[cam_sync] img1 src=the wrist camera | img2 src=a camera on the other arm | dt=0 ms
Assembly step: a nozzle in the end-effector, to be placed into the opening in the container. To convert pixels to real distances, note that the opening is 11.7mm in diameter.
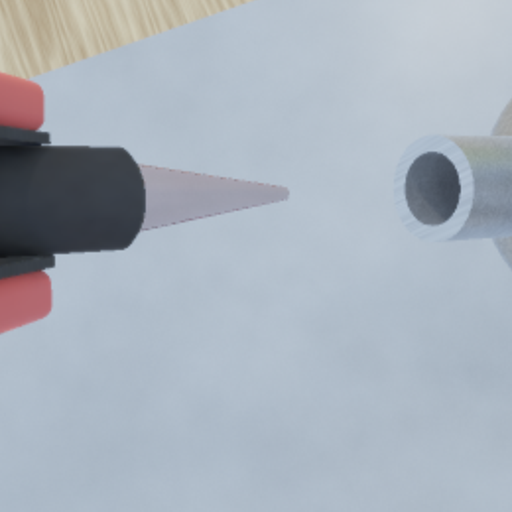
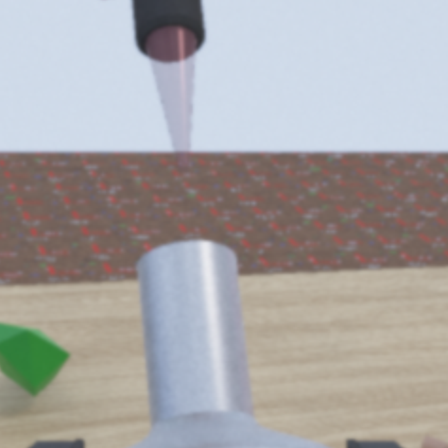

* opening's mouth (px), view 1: (431, 188)
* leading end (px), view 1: (285, 193)
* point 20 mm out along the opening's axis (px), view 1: (334, 191)
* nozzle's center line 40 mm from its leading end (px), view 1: (37, 200)
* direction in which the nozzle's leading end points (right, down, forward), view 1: [0.83, -0.04, 0.56]
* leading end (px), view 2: (184, 169)
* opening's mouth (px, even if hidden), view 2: (186, 263)
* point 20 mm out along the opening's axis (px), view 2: (176, 159)
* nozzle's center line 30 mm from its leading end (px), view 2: (169, 32)
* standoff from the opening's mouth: 22.7 mm
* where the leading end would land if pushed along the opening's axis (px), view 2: (195, 282)
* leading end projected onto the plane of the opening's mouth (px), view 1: (394, 190)

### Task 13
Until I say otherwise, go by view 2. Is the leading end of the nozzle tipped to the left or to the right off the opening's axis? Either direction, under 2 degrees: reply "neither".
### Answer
neither

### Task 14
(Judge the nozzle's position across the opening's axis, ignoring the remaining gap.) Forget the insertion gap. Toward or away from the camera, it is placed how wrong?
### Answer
Too far away from the camera

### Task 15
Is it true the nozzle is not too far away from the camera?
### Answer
No
